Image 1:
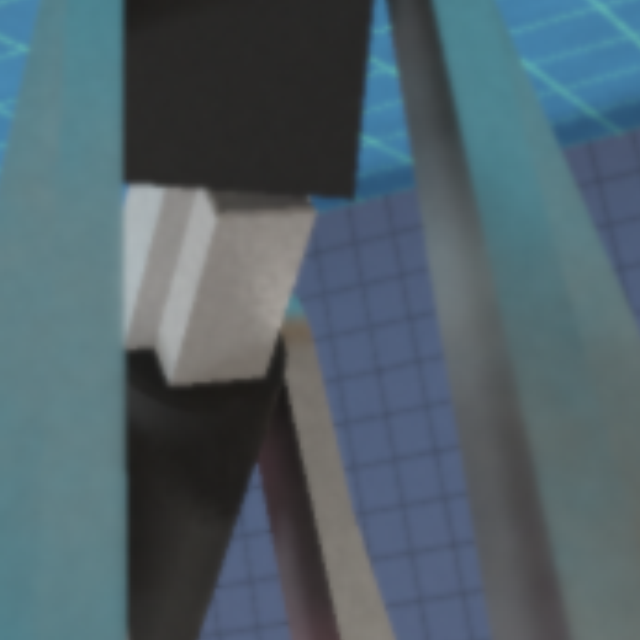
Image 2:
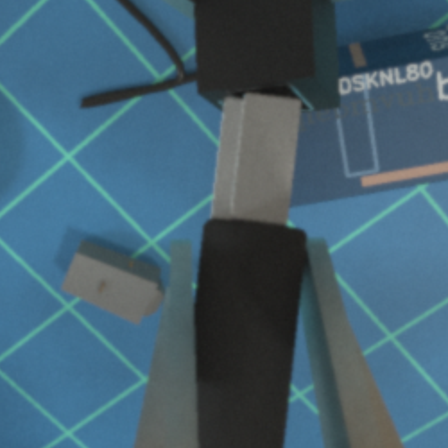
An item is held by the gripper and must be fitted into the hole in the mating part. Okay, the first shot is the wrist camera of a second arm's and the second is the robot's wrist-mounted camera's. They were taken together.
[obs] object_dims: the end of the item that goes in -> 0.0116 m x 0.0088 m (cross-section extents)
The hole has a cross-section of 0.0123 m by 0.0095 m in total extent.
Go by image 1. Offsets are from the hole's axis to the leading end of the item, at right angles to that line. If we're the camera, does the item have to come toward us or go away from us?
away from us

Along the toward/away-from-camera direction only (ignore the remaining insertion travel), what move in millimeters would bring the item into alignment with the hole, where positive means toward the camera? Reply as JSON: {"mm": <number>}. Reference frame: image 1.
{"mm": -2.0}

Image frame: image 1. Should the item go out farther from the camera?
Yes

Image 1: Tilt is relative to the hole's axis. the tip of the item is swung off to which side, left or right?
right

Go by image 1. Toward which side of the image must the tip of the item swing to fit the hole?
Left

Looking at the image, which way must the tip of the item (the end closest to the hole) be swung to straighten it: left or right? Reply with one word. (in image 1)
left
